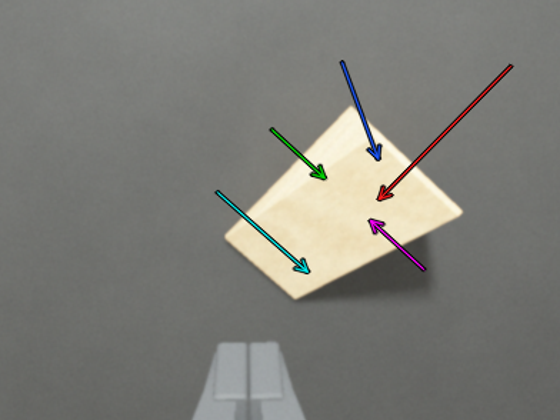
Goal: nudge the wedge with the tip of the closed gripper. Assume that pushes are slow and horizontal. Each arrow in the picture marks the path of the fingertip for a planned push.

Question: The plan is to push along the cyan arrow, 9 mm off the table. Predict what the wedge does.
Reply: It slides, and turns counterclockwise by about 45° (seen from above).
